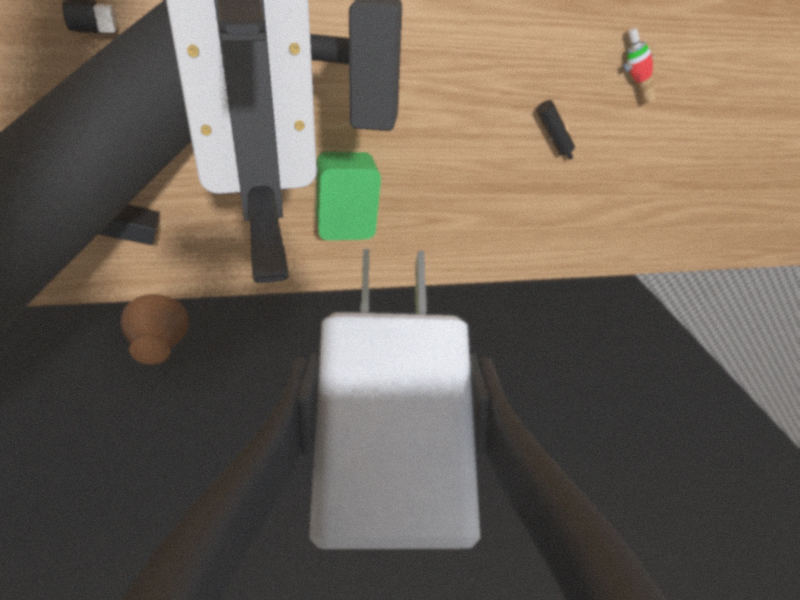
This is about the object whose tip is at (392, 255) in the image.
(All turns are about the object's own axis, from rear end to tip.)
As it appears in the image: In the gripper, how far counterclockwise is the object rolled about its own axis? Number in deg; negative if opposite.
-4

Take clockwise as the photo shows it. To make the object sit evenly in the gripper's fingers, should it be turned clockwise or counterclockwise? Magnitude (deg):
Counterclockwise, 4°

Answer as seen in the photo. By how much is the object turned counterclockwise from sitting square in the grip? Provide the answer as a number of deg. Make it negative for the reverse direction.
-4
